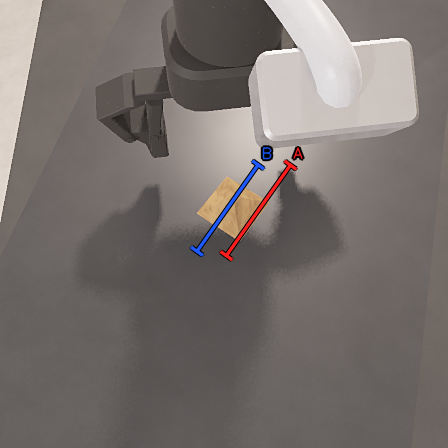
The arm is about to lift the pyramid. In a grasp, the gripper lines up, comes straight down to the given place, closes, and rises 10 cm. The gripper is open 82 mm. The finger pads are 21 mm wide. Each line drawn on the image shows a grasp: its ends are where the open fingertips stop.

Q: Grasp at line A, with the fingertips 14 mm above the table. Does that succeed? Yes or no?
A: No
